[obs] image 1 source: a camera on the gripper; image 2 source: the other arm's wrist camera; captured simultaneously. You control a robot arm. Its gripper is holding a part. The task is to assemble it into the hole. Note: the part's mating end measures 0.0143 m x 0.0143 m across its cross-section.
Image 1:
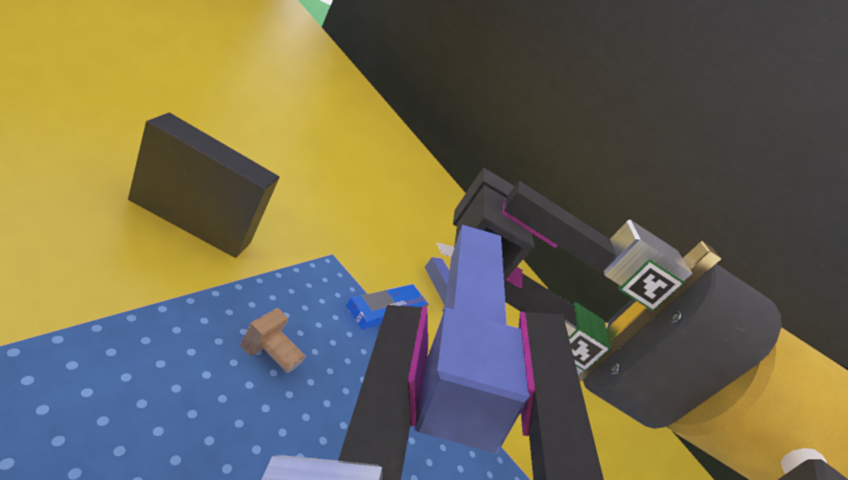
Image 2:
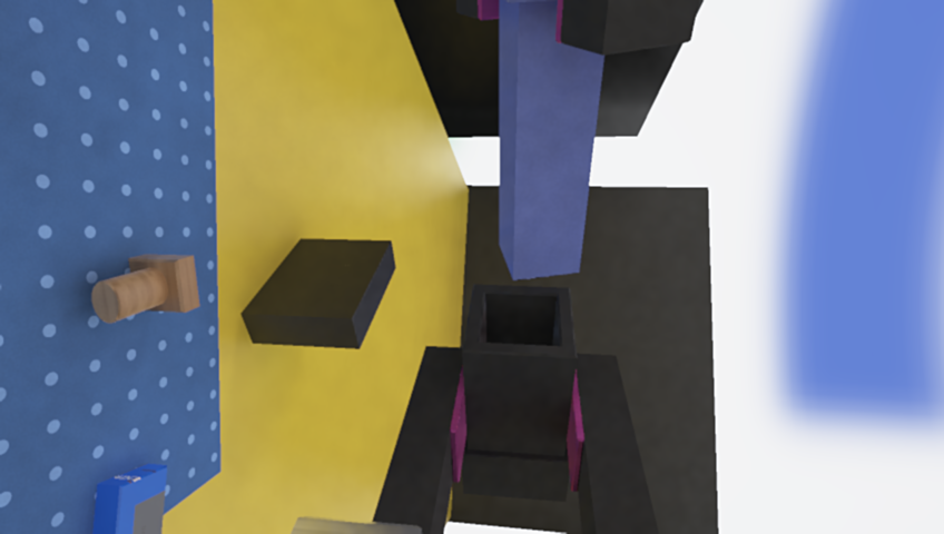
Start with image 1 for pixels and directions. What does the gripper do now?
Roll the part 15° clockwise, as seen from its back end. Move the part 6.4 mm to the right and 8.2 mm away from the viewer. Then guide it straight in.
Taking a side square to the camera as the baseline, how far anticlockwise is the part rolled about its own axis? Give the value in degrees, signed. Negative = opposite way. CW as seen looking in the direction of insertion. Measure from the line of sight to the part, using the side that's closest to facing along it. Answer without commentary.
-16
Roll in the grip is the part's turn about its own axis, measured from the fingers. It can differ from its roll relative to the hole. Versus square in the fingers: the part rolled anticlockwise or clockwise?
Clockwise
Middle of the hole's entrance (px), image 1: (492, 253)
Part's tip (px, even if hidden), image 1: (475, 246)
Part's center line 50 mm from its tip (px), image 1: (471, 339)
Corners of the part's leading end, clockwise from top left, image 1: (463, 225), (499, 236), (487, 265), (452, 256)
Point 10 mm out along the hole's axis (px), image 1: (492, 267)
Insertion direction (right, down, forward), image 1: [0.12, -0.48, 0.87]
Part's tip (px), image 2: (537, 259)
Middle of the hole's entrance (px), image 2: (520, 316)
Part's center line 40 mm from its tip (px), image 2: (547, 69)
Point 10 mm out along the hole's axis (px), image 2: (521, 279)
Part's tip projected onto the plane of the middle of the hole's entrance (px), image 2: (535, 289)
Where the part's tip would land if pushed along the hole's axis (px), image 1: (475, 235)
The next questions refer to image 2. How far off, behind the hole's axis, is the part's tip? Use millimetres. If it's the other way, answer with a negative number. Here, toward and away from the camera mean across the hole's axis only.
9.9
